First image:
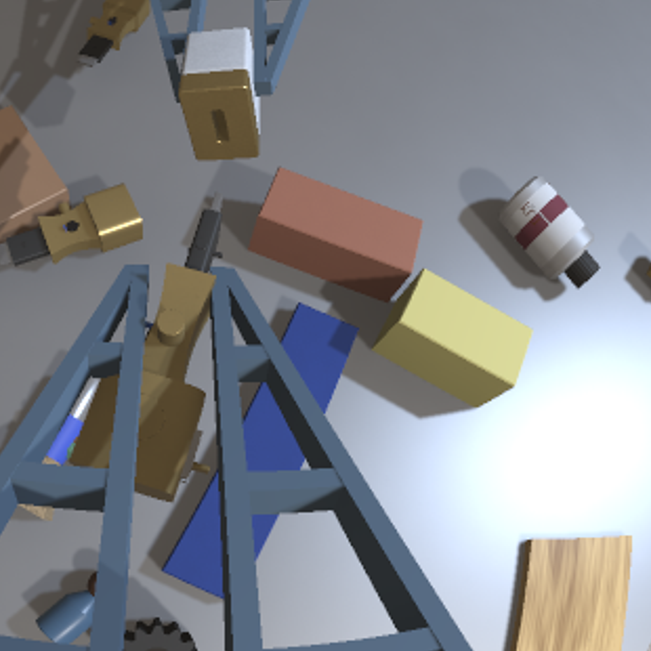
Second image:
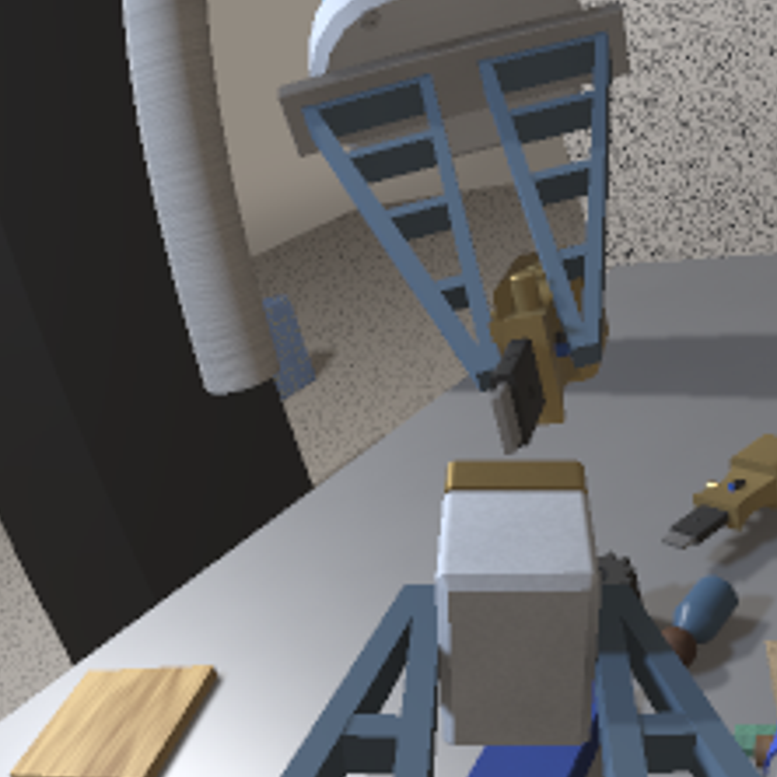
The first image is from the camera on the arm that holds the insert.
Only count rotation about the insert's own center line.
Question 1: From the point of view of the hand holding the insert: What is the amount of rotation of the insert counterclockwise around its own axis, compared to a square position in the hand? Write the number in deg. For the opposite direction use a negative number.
1
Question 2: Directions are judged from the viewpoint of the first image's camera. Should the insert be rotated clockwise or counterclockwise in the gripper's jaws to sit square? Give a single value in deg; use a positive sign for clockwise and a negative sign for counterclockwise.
1
